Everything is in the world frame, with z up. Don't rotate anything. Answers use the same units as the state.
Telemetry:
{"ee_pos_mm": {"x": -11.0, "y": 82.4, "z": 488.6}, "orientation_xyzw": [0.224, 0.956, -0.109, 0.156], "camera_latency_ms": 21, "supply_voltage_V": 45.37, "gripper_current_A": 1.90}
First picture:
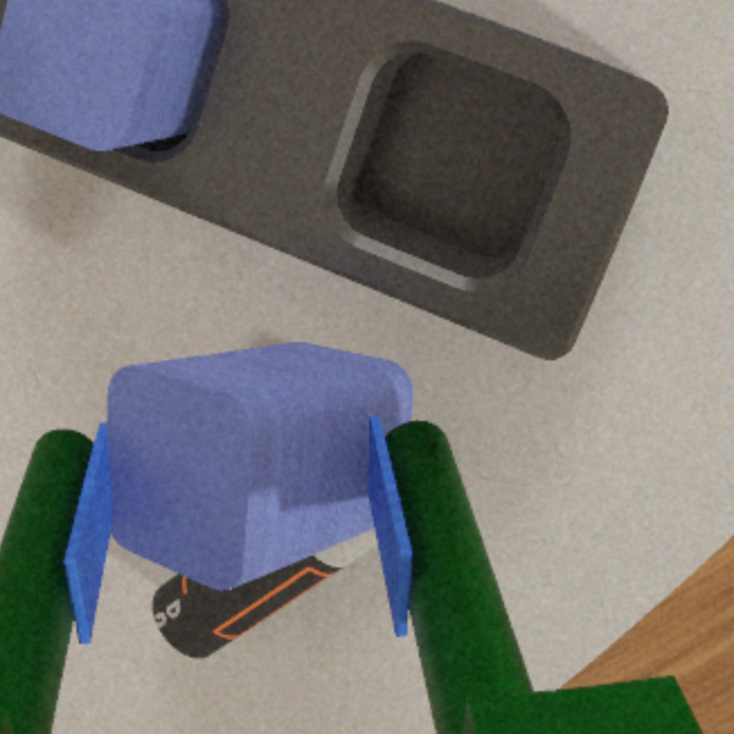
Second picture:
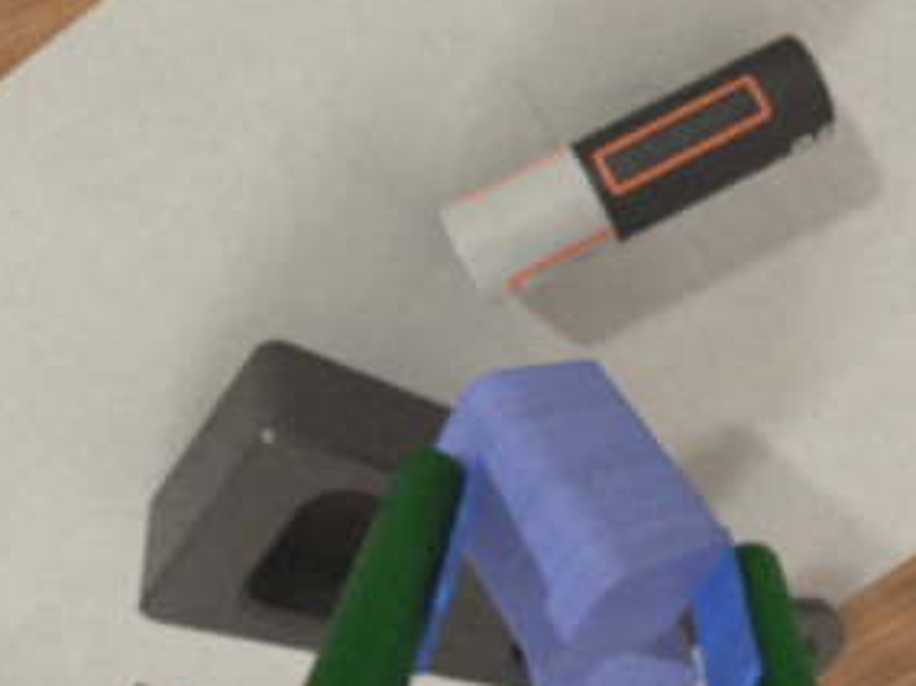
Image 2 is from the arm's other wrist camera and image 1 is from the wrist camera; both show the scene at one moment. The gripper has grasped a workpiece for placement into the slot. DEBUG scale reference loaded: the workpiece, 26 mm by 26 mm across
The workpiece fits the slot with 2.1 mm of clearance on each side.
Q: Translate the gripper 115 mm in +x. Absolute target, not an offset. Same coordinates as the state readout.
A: {"x": 104.0, "y": 82.4, "z": 488.6}
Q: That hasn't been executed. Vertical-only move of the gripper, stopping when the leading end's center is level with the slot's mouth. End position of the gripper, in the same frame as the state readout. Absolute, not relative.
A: {"x": -11.0, "y": 82.4, "z": 480.7}
